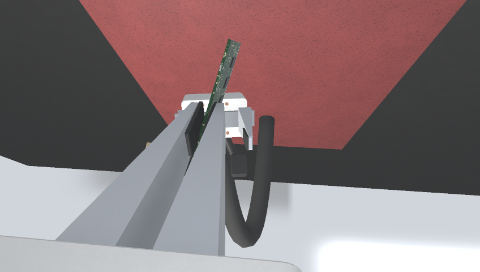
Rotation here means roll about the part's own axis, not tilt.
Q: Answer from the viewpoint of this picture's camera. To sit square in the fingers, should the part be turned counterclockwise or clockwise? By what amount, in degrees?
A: Counterclockwise, 18 degrees
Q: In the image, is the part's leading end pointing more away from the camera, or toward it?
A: Away
